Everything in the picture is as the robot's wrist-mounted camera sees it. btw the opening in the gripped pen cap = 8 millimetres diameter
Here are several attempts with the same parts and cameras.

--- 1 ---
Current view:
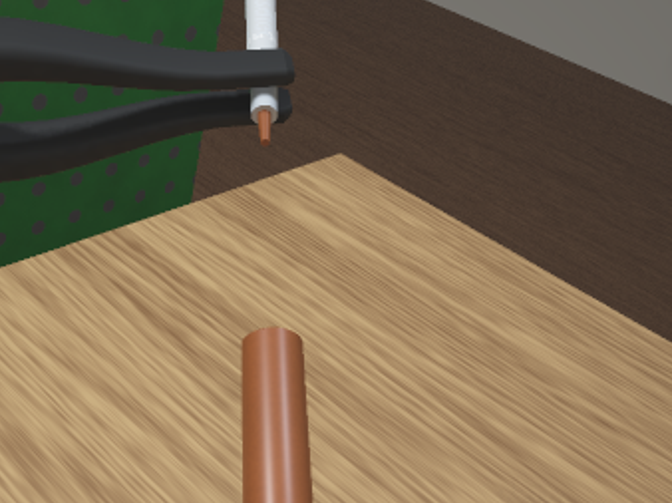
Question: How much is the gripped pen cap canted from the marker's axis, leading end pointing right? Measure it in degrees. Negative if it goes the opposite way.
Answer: 0
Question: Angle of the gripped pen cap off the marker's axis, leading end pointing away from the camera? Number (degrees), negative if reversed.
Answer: 1
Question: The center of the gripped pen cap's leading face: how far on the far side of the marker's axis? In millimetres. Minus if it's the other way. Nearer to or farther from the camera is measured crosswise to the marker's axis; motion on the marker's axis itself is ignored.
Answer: -4
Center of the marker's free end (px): (265, 142)
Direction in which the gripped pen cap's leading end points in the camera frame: [-0.02, -0.84, 0.54]
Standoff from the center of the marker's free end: 55 mm

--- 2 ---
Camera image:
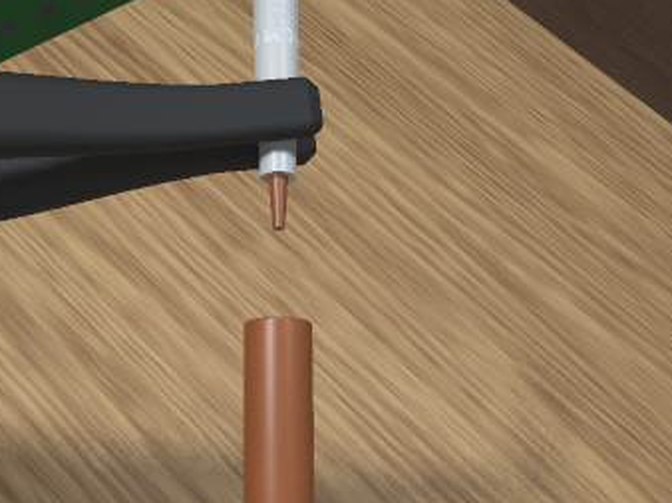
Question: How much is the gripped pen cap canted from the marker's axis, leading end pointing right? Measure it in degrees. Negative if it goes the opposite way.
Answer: 0
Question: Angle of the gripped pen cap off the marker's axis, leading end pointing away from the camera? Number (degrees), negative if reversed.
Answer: 0
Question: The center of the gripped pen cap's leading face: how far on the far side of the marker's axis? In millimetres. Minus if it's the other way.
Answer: 0
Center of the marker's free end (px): (278, 228)
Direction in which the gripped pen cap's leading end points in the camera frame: [0.00, -0.99, 0.16]
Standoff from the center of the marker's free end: 16 mm

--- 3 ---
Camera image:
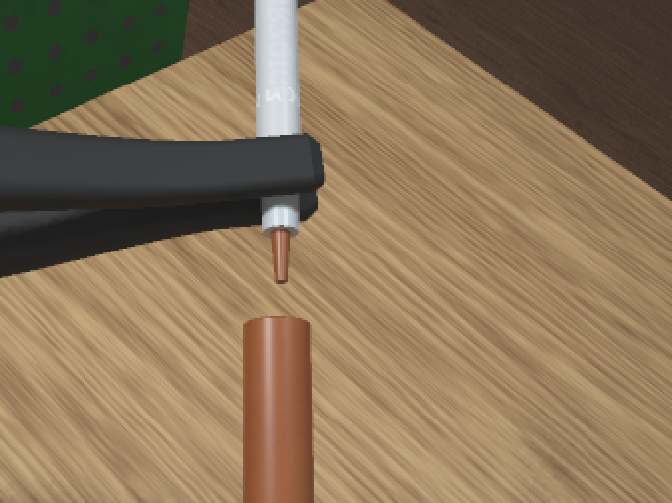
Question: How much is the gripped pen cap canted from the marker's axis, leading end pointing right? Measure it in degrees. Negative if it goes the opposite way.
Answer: 0
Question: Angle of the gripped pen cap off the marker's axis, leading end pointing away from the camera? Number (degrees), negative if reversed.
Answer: -4
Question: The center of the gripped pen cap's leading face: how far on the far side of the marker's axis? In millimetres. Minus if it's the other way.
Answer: 1
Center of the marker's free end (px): (281, 282)
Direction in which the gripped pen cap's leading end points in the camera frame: [-0.01, -0.98, 0.19]
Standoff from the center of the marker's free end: 7 mm

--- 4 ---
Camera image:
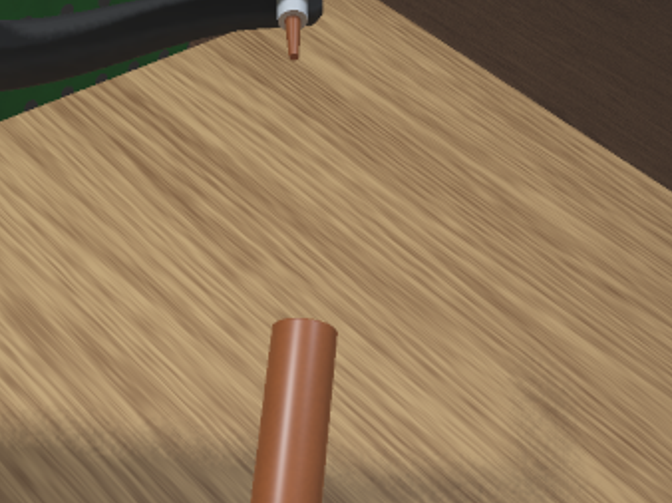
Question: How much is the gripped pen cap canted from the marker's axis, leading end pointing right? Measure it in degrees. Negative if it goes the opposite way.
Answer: 8
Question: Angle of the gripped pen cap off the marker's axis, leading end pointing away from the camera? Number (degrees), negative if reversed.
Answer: 1
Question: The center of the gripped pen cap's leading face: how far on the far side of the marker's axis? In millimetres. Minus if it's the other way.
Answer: -4
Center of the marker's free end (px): (294, 57)
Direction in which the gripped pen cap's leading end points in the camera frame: [0.12, -0.94, 0.31]
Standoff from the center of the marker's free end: 59 mm

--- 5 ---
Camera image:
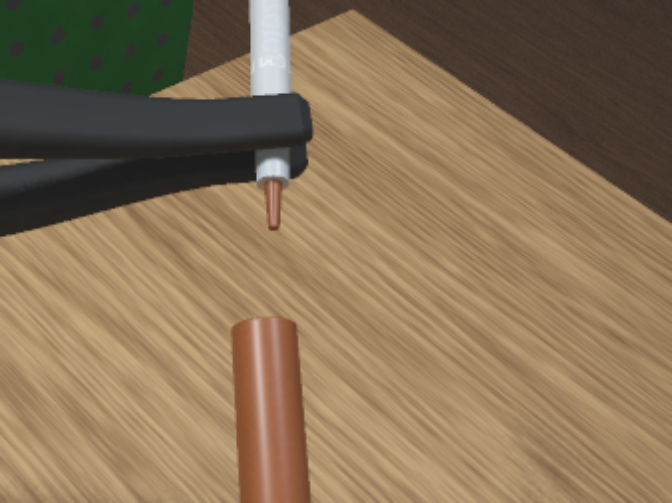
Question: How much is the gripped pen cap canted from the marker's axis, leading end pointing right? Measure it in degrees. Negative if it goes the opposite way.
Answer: -3
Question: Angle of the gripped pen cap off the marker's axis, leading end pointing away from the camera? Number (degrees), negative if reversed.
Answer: -1
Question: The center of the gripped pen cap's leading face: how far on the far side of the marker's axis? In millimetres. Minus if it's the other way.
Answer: -2
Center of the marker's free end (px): (274, 228)
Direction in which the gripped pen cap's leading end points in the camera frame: [-0.06, -0.95, 0.29]
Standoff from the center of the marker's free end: 19 mm

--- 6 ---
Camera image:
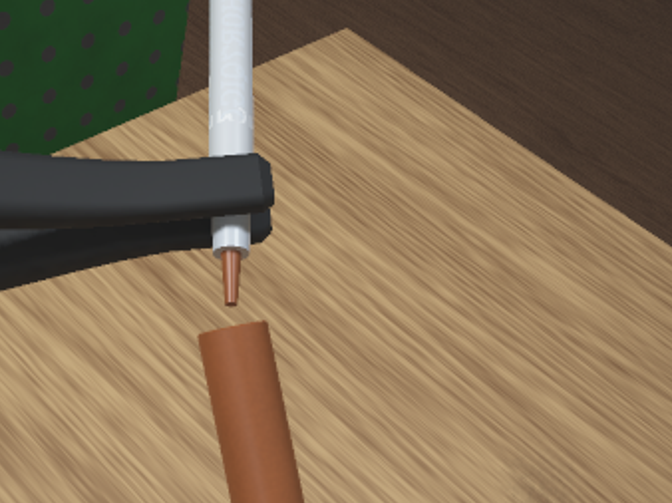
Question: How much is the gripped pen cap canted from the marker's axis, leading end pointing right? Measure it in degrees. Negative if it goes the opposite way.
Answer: -11
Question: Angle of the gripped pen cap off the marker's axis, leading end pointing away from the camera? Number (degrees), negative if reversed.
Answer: -17
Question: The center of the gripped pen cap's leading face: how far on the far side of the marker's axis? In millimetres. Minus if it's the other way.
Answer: -2
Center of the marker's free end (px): (231, 304)
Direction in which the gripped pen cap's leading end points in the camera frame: [-0.20, -0.98, 0.02]
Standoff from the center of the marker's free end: 4 mm

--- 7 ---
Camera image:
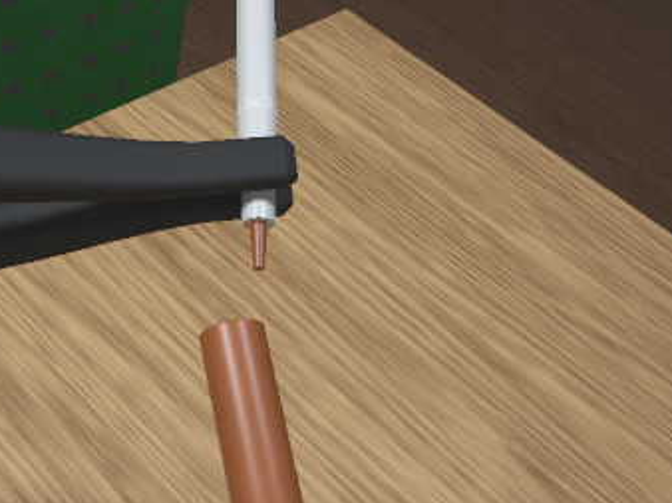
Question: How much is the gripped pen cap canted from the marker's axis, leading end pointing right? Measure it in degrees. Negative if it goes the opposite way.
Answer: -11
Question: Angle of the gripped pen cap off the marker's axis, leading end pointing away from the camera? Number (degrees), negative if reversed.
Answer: 0
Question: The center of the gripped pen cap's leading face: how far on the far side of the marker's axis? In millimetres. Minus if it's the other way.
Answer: -7
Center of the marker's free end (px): (259, 268)
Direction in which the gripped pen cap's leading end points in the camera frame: [-0.20, -0.94, 0.28]
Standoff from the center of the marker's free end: 14 mm

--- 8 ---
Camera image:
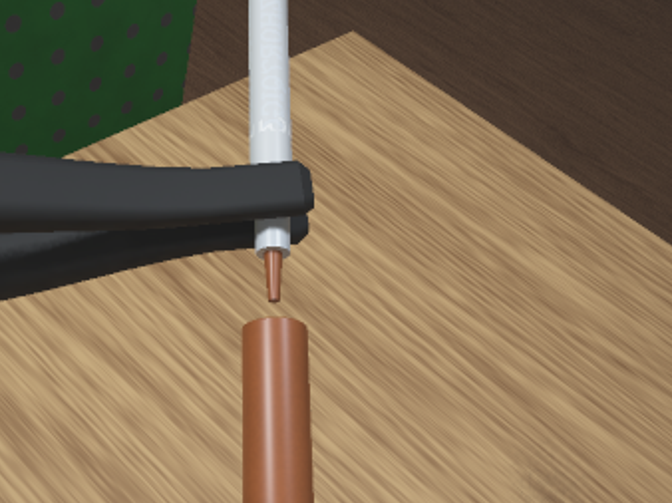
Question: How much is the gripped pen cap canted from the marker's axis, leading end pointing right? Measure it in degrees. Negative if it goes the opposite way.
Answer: 0
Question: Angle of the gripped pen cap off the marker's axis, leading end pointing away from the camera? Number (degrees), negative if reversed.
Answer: 0
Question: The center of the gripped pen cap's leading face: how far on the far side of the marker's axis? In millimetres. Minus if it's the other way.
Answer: 0
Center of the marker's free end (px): (274, 300)
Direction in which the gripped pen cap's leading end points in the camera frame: [-0.01, -0.95, 0.32]
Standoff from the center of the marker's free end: 5 mm
